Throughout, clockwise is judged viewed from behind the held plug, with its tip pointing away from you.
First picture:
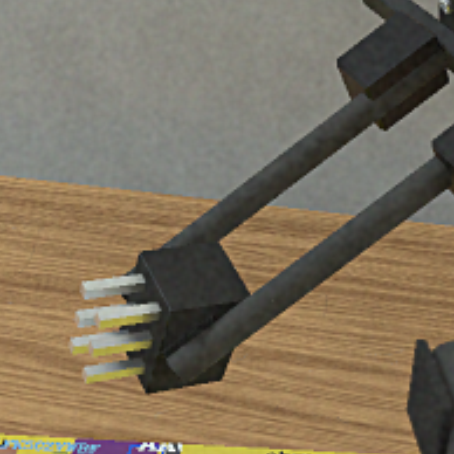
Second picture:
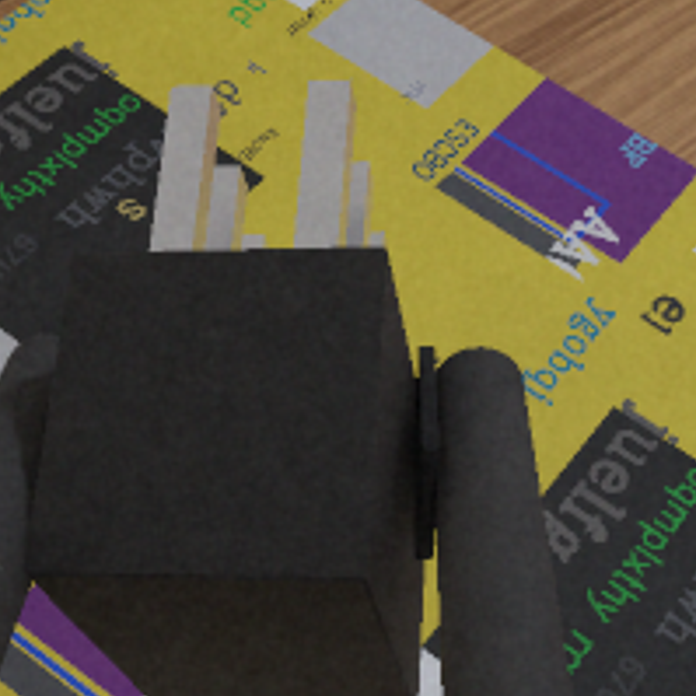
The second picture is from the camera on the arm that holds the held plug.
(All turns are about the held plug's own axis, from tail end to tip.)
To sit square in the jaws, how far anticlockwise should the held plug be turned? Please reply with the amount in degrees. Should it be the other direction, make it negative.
-8

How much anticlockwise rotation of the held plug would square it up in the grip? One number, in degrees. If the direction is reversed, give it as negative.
-8

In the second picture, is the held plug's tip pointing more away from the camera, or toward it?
Away
